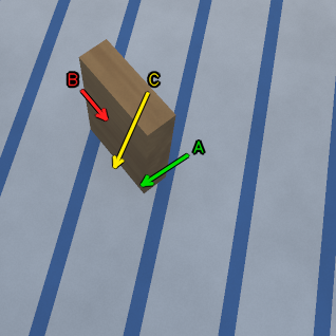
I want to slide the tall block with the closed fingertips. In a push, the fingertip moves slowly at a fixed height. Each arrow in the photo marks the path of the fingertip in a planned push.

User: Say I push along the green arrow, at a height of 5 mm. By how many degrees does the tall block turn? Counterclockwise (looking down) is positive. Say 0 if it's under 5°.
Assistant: -39

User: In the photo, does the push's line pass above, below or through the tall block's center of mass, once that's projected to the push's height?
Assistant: Below it

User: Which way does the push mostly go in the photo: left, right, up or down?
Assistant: left

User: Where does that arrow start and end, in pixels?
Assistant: From (187, 155) to (142, 184)
